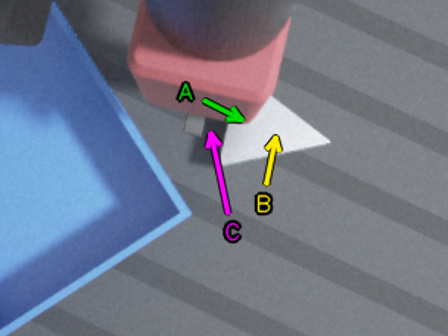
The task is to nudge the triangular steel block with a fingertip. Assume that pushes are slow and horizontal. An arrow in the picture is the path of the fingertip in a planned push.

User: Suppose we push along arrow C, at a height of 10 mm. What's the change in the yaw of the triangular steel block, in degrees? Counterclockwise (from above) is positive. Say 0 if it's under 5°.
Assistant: -39
